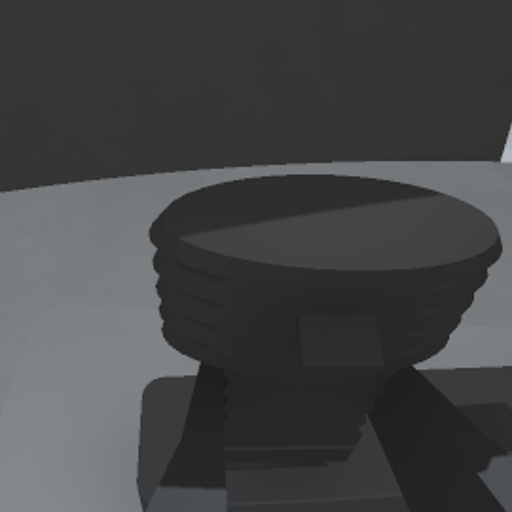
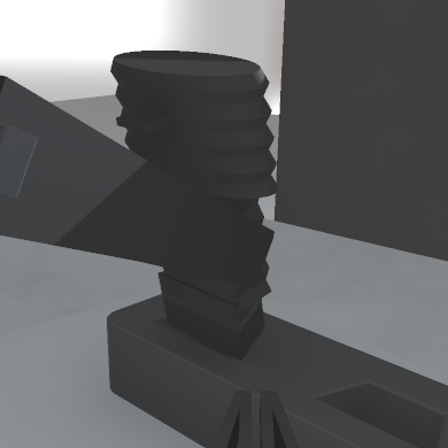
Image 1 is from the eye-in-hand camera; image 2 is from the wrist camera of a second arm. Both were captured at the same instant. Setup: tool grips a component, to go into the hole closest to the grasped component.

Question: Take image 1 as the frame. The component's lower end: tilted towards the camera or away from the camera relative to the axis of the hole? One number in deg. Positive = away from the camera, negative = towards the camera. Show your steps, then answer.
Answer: If it were straight, the component would be seen about 34° from end-on
It's seen about 23° from end-on
Its back end leans 34 - 23 = 11° towards the camera, so its lower end points away from the camera
So: 11

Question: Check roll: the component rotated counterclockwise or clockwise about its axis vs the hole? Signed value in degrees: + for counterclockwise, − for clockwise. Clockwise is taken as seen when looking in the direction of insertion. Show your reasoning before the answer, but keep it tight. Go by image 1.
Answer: Across its lower end, its midline runs from (224, 436) to (337, 435)
Matched to the hole, that would run from (224, 437) to (337, 433)
So it's rolled about 2° clockwise
So: -2

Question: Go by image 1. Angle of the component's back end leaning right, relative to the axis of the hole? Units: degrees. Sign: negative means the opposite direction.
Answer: 2
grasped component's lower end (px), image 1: (281, 435)
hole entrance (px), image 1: (254, 438)
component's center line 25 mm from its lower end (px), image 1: (292, 396)
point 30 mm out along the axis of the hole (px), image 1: (261, 369)
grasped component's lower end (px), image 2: (221, 330)
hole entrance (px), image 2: (207, 327)
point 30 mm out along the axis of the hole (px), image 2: (208, 242)
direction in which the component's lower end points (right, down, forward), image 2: [0.10, 0.86, 0.51]
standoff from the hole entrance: 1.8 mm
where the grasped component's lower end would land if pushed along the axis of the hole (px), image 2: (221, 335)
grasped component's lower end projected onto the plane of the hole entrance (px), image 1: (281, 439)

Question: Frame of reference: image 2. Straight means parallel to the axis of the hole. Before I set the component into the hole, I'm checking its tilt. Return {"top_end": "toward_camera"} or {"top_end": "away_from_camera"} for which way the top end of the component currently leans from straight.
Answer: {"top_end": "toward_camera"}

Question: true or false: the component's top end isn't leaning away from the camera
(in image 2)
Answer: true
